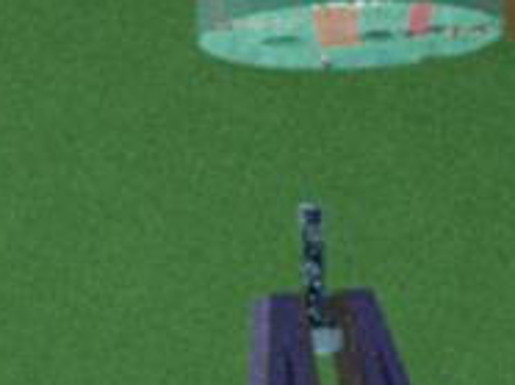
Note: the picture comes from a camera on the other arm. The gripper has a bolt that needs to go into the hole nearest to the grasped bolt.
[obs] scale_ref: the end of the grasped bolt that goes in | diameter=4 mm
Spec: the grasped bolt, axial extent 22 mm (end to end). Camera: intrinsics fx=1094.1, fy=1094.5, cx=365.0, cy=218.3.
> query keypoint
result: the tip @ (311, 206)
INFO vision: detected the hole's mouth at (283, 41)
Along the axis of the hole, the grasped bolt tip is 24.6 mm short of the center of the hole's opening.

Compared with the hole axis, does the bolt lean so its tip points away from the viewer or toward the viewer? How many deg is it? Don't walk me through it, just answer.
0°
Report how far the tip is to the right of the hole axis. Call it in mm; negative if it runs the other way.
3
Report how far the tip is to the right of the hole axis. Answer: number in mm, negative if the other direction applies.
3
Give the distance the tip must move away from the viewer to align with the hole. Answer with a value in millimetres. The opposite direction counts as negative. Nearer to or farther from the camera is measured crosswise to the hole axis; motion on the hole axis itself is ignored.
-2
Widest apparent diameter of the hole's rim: 35 px
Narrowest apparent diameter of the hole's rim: 7 px
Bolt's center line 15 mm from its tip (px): (316, 306)
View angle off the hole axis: 78°
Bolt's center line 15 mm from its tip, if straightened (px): (316, 306)
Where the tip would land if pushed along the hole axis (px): (304, 43)
